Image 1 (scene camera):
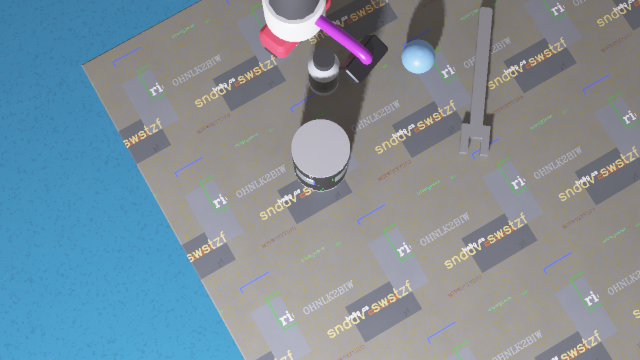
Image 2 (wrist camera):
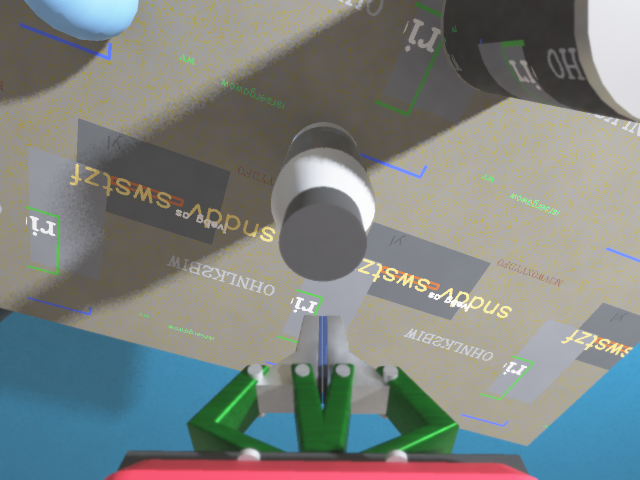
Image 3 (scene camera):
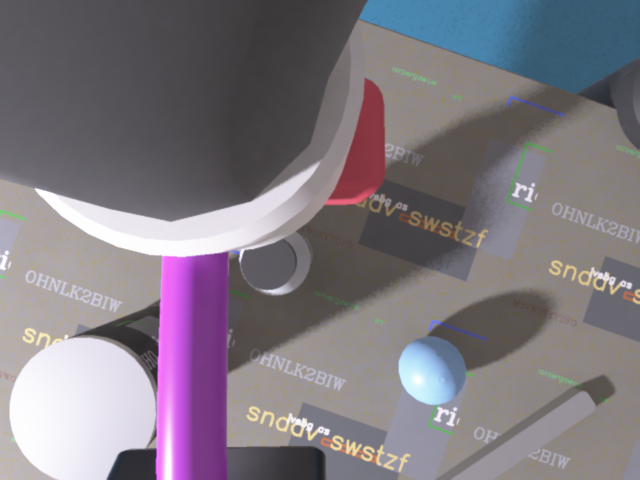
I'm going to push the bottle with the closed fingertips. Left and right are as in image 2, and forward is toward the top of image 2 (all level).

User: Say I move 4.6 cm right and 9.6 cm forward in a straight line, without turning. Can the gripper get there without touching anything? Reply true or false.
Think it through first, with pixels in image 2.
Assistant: Path of the gripper's tip: (322, 328) to (489, 64)
Height above the table: 9.6 cm to 9.6 cm
After 2.5 cm, a finger hits the bottle at (320, 281).
Answer: false
